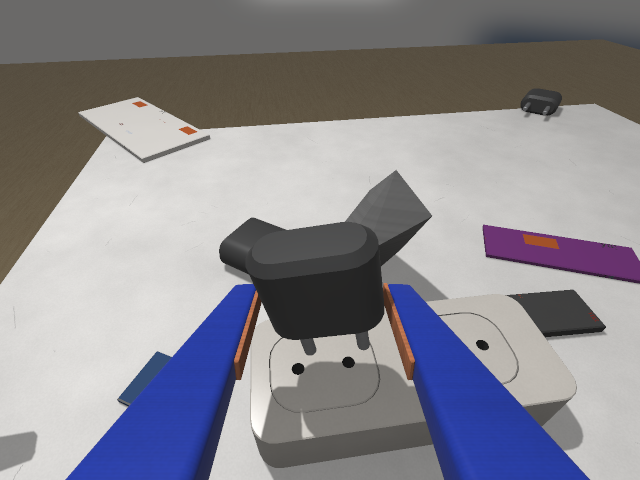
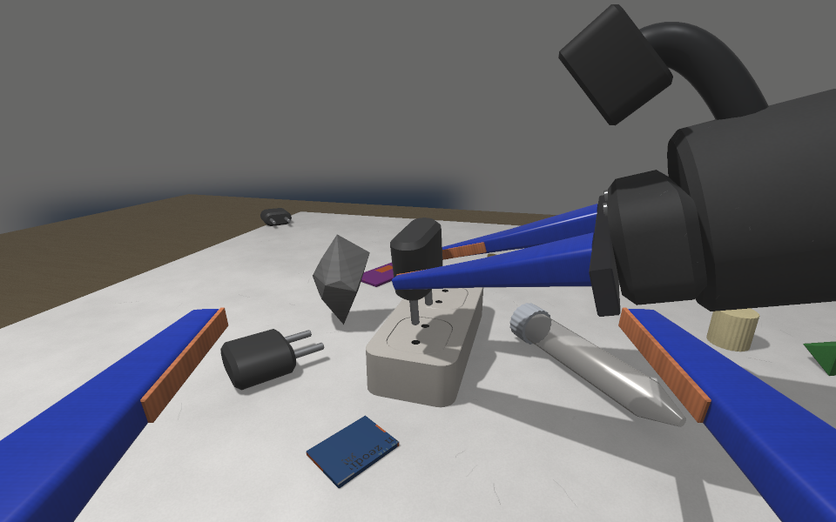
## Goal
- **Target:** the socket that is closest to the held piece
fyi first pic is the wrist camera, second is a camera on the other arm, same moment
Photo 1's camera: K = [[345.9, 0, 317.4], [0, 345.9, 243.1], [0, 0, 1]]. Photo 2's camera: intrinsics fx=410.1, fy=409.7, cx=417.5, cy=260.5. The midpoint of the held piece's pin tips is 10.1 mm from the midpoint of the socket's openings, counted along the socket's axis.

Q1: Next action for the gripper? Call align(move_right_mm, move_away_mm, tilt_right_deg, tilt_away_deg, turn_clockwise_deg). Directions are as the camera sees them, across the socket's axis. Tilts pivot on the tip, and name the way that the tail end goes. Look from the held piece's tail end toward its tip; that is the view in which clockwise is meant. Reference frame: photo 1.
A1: align(-4.7, -1.2, 10, 1, -8)
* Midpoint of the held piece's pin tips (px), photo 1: [337, 348]
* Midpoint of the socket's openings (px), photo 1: [323, 365]
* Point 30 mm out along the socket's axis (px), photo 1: [324, 316]
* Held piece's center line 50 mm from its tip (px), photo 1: [308, 244]
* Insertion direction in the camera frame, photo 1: [0.00, 0.75, 0.66]
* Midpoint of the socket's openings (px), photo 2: [420, 333]
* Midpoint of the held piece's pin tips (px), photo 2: [422, 313]
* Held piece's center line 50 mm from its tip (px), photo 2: [416, 230]
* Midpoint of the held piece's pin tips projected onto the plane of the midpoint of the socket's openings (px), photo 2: [422, 329]
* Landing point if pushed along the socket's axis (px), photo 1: [336, 363]
